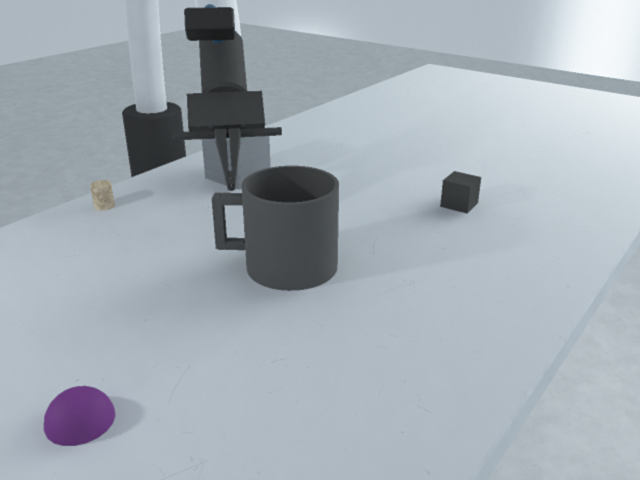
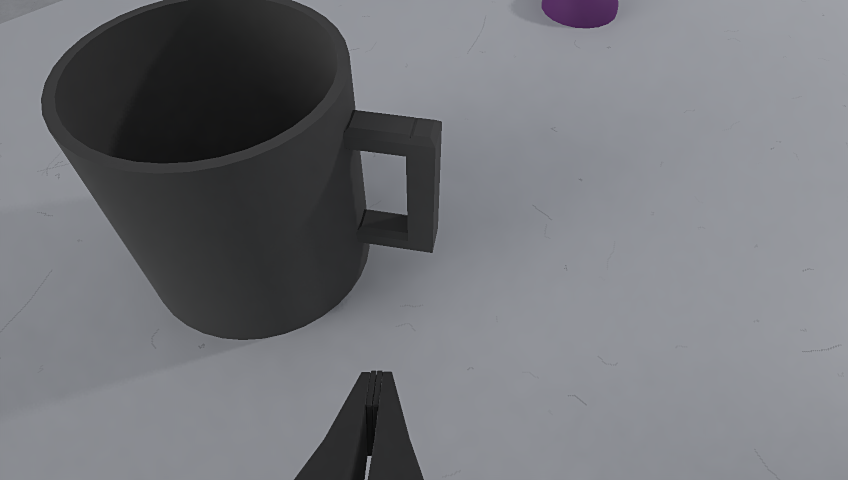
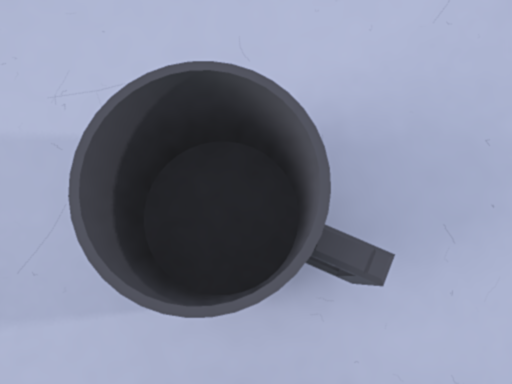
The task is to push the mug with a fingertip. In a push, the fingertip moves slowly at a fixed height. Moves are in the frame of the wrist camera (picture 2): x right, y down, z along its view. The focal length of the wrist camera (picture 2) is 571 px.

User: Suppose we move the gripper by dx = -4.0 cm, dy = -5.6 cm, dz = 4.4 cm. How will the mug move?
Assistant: It slides along with almost no turn.

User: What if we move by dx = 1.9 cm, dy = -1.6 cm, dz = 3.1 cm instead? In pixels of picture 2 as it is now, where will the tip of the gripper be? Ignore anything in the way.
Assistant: (446, 314)

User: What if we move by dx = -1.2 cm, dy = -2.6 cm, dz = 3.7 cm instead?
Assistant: (349, 281)
